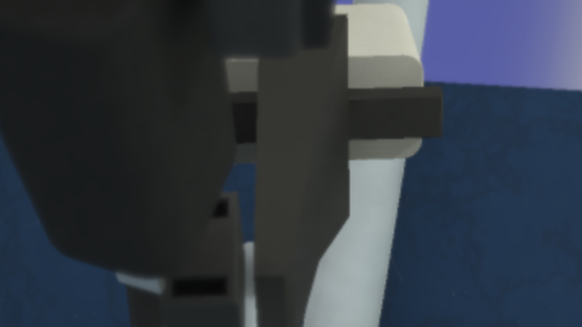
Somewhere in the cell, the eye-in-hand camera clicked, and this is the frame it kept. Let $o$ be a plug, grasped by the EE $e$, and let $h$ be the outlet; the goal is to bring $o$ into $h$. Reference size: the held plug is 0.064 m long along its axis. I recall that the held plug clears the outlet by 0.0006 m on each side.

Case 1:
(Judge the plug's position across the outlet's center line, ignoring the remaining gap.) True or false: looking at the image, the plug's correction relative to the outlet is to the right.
True
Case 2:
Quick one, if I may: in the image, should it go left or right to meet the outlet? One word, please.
right
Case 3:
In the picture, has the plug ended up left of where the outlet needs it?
Yes
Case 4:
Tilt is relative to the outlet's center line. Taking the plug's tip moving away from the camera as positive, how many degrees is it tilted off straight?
4°
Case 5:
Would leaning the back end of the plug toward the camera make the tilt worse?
Yes
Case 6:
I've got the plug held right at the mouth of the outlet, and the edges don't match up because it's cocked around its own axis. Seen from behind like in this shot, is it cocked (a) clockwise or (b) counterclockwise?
a
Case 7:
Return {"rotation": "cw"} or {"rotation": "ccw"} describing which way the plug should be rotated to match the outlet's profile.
{"rotation": "ccw"}
